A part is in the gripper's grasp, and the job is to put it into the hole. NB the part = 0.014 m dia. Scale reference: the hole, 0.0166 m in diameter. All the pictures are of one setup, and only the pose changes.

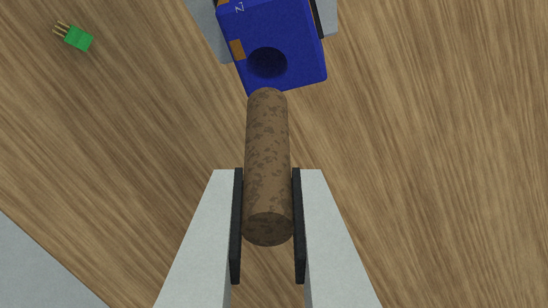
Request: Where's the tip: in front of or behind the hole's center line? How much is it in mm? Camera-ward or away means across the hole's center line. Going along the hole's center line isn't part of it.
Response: 0.4 mm in front
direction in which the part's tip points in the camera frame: [-0.01, -0.65, 0.76]

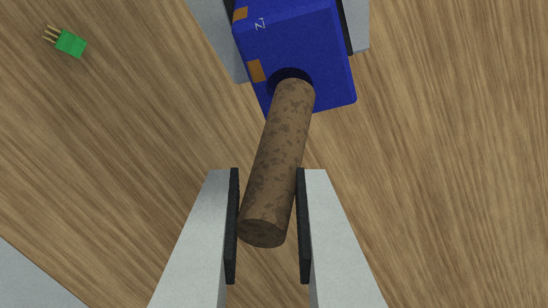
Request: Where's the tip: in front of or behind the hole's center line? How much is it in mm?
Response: 0.6 mm behind
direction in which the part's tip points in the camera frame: [0.19, -0.73, 0.65]

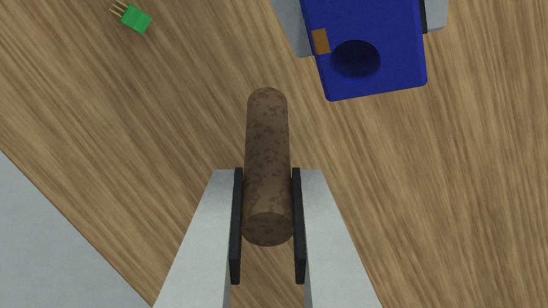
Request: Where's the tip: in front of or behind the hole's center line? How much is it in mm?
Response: 19.7 mm behind
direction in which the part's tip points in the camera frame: [-0.01, -0.65, 0.76]

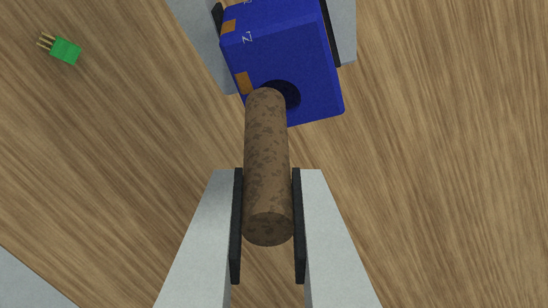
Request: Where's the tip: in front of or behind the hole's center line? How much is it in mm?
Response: 1.3 mm behind
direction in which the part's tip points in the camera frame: [-0.02, -0.65, 0.76]

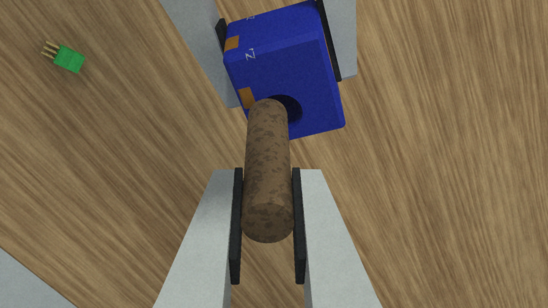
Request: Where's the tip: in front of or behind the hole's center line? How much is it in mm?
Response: 0.2 mm behind
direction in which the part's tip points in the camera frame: [-0.01, -0.55, 0.83]

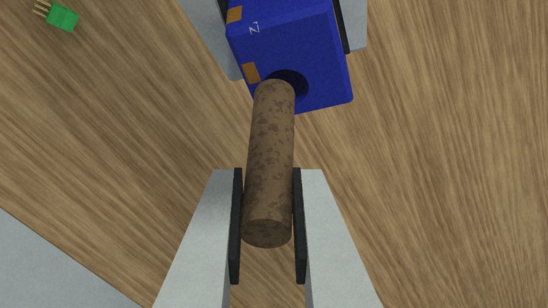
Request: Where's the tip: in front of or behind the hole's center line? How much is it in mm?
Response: 2.1 mm behind
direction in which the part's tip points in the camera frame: [0.04, -0.73, 0.68]

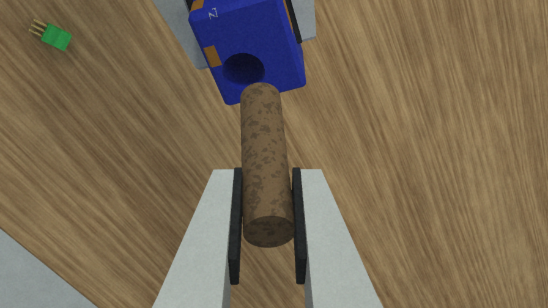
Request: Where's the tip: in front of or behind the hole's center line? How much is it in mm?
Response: 2.9 mm in front
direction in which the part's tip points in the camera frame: [-0.06, -0.70, 0.71]

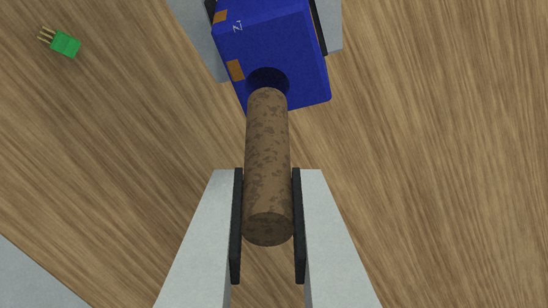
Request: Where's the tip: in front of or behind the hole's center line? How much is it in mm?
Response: 0.0 mm
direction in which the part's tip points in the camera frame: [-0.01, -0.65, 0.76]
